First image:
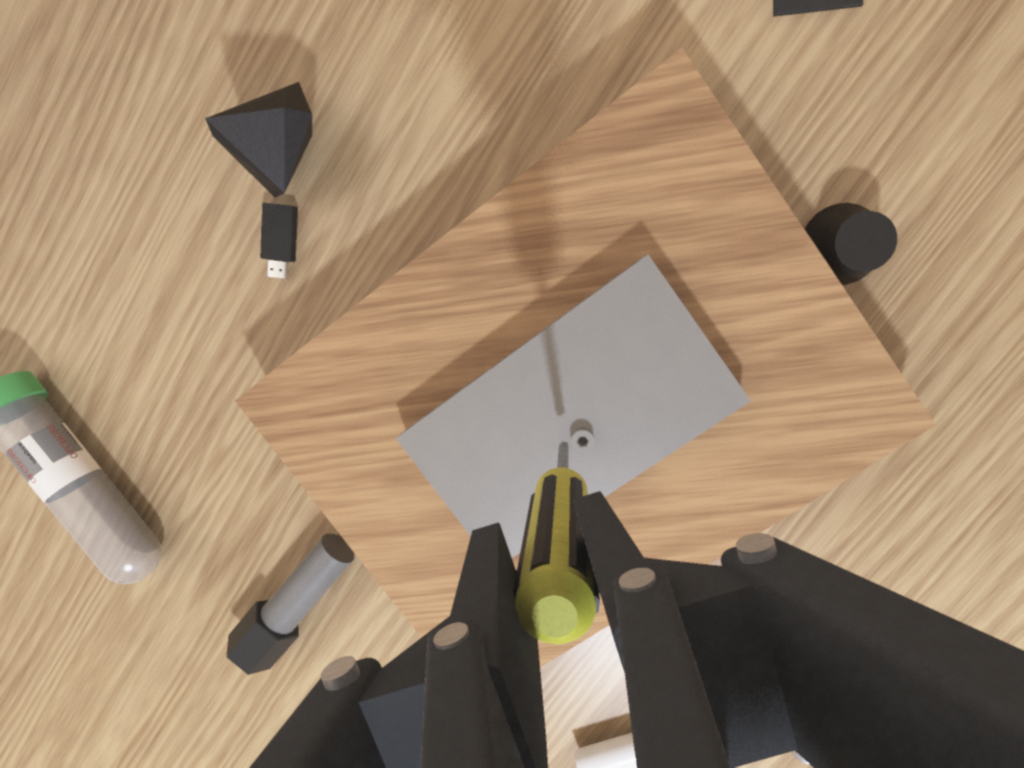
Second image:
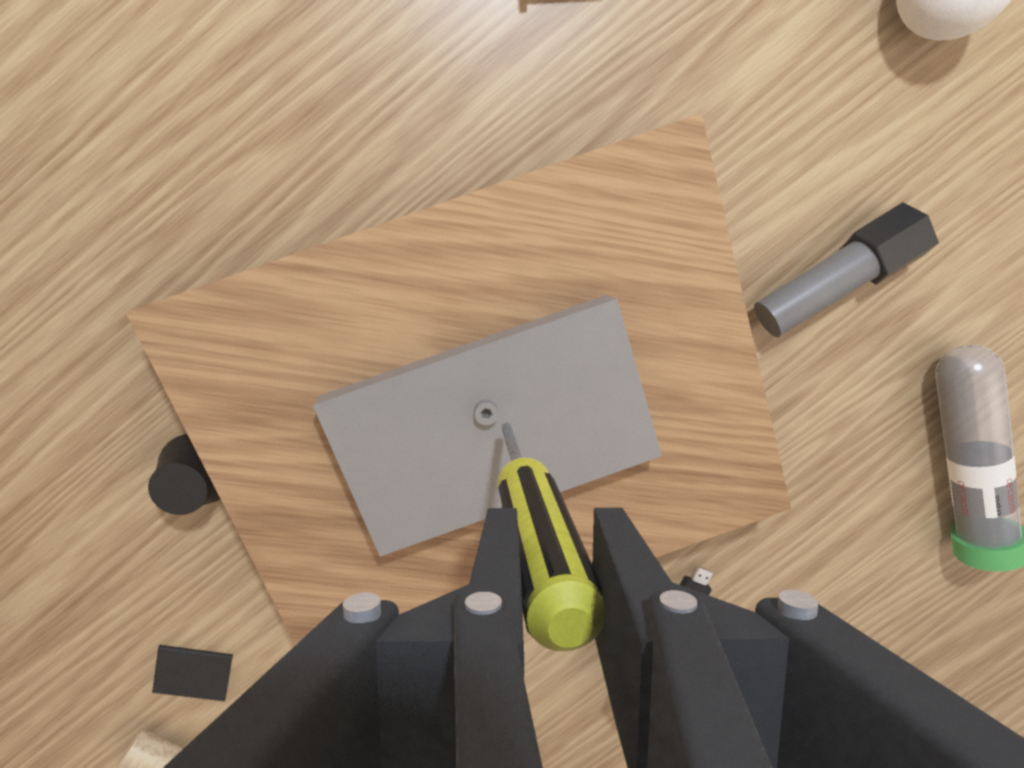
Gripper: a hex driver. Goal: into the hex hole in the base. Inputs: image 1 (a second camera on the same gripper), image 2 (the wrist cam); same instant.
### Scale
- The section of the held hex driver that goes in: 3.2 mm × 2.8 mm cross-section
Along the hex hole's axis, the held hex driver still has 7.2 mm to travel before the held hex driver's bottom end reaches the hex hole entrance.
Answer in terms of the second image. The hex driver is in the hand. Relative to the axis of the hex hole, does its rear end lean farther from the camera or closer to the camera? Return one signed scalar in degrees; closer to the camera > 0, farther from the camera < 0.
0
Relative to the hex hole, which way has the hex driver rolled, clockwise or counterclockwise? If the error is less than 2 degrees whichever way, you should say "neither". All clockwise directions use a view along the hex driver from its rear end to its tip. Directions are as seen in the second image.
clockwise
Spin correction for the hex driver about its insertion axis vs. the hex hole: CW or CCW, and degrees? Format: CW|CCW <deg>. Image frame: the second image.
CCW 19
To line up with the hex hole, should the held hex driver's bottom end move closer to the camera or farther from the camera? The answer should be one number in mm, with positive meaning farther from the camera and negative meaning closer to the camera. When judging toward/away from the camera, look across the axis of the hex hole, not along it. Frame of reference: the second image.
-3.7
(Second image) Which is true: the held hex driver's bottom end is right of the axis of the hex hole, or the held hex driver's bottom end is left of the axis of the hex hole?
right
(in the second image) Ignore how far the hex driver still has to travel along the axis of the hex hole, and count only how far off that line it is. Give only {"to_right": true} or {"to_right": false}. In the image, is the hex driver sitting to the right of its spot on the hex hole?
{"to_right": true}
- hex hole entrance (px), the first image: (582, 441)
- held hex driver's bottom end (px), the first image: (563, 445)
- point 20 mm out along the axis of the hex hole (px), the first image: (583, 458)
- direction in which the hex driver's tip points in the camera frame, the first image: [0.09, -0.17, 0.98]
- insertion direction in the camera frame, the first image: [0.09, -0.17, 0.98]
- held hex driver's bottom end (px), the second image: (506, 426)
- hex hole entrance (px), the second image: (486, 414)
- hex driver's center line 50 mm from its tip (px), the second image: (526, 489)
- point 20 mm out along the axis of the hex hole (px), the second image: (491, 433)
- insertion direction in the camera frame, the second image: [-0.11, -0.25, 0.96]
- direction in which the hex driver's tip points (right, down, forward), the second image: [-0.11, -0.25, 0.96]
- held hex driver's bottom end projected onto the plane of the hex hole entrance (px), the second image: (504, 420)
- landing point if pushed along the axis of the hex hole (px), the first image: (564, 440)
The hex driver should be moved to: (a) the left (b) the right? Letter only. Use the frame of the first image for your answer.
b
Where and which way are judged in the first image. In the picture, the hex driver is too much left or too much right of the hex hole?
Too much left
